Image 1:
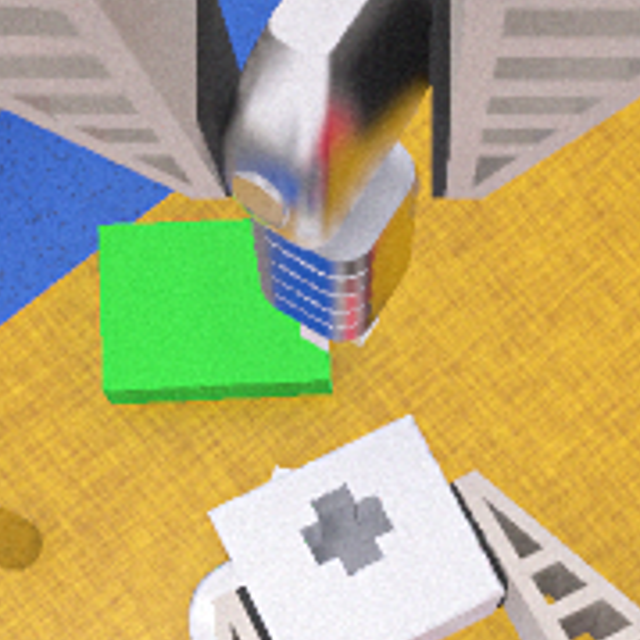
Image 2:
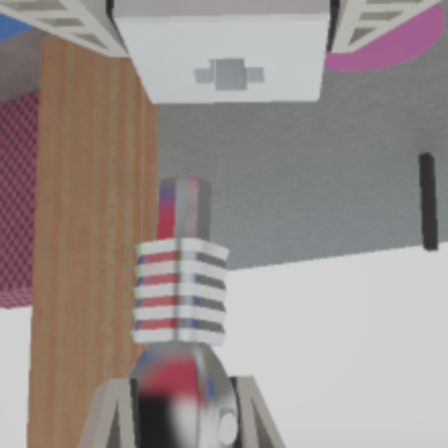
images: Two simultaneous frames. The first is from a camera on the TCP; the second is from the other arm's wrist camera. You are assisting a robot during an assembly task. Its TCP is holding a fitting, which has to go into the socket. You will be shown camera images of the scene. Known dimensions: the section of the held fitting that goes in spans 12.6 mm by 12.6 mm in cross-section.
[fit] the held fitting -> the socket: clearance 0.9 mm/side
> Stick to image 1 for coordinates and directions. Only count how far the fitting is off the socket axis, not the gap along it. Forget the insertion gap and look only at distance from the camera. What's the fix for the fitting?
Move it toward the camera.
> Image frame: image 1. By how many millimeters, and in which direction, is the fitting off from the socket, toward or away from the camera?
32 mm away from the camera
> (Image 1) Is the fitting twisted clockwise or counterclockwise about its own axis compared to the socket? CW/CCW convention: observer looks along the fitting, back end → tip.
counterclockwise
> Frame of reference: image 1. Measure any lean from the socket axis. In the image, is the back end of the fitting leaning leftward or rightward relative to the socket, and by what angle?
Rightward, 2°
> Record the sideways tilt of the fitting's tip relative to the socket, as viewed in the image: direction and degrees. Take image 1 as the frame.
Left, 2°
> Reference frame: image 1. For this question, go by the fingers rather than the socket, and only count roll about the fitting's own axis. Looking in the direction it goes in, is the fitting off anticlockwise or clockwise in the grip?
clockwise
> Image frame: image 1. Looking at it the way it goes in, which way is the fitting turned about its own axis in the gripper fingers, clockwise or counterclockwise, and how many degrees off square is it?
31° clockwise
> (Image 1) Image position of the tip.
(336, 314)
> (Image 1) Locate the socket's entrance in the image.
(347, 529)
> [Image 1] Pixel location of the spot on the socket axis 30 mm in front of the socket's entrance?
(340, 479)
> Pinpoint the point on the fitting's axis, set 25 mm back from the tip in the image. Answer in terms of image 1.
(335, 240)
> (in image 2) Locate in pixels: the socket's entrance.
(228, 75)
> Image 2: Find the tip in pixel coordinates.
(185, 184)
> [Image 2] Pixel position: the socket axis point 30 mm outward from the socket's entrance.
(229, 216)
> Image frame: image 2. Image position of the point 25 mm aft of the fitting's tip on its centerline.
(181, 282)
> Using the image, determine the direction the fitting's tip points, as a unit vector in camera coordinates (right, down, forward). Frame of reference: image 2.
[0.02, -0.99, 0.15]
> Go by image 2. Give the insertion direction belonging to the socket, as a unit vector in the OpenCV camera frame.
[-0.01, -0.99, 0.13]
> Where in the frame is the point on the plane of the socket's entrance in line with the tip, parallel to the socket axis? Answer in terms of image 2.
(185, 130)
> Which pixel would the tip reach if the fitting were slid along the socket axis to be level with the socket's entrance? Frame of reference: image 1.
(339, 348)
